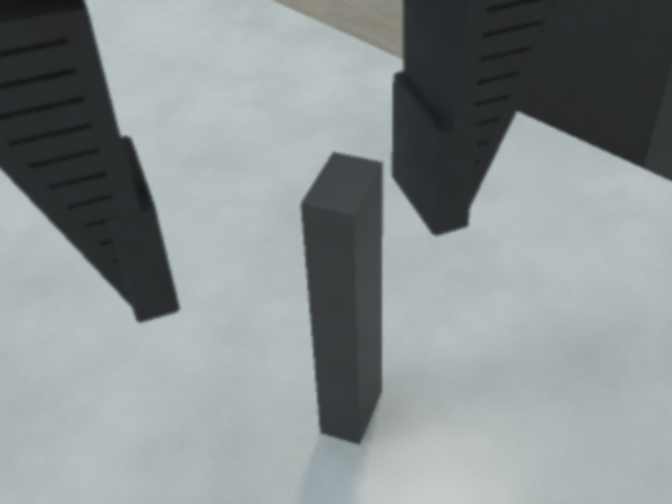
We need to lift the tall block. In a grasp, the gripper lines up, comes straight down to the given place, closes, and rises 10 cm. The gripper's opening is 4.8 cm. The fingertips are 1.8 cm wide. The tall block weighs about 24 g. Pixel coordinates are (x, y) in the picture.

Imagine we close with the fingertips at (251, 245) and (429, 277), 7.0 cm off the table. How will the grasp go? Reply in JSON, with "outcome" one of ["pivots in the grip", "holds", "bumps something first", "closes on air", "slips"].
{"outcome": "holds"}
